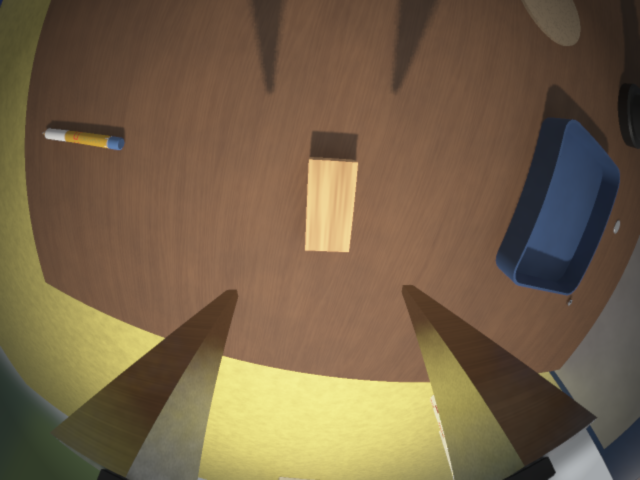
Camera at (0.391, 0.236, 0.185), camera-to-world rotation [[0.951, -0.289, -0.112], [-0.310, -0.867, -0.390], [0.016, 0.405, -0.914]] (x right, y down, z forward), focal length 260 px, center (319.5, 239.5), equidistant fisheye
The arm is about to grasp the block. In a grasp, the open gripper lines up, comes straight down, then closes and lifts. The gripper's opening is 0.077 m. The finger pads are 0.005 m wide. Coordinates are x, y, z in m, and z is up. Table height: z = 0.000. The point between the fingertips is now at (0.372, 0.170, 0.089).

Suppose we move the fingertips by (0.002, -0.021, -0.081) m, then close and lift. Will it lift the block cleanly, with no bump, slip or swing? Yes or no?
No

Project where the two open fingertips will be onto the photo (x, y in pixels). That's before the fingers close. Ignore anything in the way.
(279, 251) and (379, 249)

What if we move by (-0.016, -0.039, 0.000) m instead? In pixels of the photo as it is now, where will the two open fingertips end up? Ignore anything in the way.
(246, 352) and (383, 350)

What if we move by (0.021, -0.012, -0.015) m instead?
(290, 284) and (432, 278)

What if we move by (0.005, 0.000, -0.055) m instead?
(266, 241) and (385, 238)

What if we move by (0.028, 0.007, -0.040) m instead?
(293, 230) and (424, 227)

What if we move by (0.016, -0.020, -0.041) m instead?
(291, 274) and (412, 270)

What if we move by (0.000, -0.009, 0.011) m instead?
(241, 321) and (410, 316)

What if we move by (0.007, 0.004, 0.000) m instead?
(245, 282) and (413, 276)

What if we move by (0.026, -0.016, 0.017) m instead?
(299, 330) and (467, 316)
